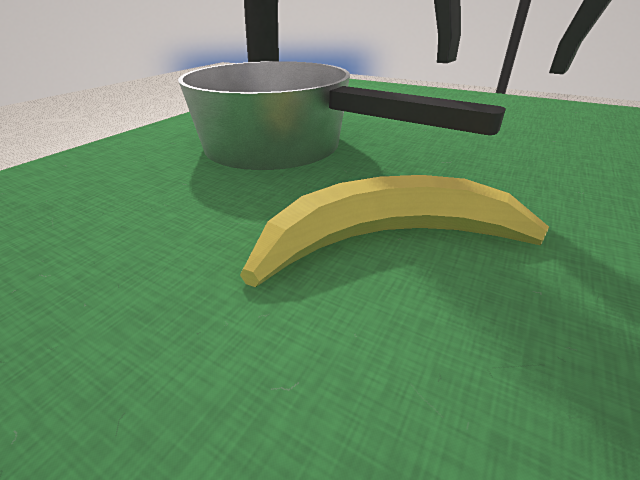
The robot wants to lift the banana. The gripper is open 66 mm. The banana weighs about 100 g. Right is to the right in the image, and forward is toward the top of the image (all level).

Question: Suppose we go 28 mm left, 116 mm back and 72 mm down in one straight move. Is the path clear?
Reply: No.
